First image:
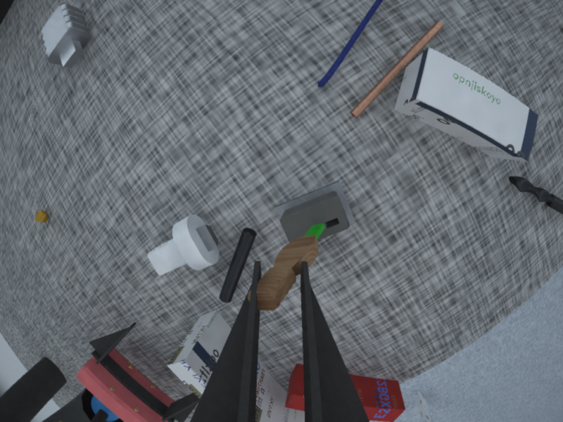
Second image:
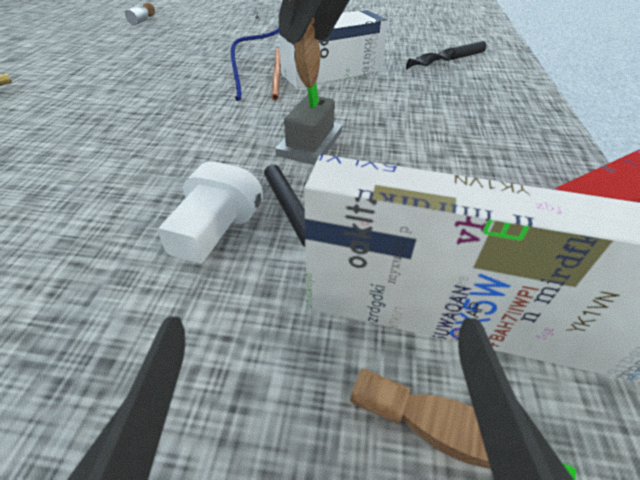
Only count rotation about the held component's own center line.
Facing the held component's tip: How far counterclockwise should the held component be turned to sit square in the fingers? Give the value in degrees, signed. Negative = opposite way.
+21
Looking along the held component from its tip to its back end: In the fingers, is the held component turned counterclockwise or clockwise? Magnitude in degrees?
21° clockwise
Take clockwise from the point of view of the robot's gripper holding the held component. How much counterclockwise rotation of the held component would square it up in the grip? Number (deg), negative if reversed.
-21
